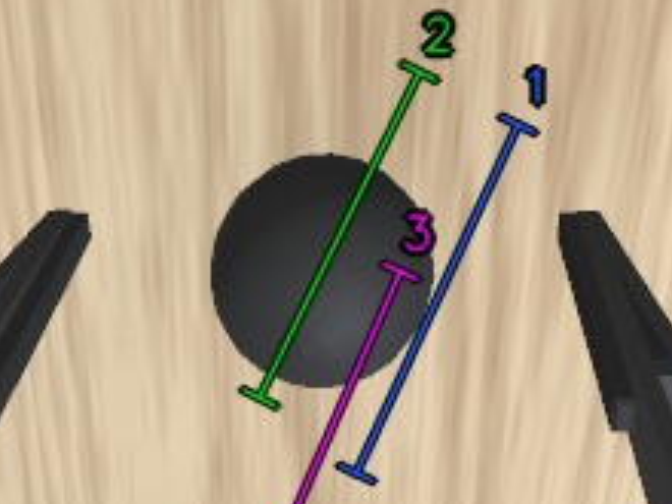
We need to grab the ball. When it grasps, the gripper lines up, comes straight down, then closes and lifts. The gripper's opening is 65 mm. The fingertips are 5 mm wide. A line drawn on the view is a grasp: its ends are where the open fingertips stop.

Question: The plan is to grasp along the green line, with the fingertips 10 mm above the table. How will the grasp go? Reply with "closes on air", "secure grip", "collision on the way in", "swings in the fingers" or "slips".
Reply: secure grip
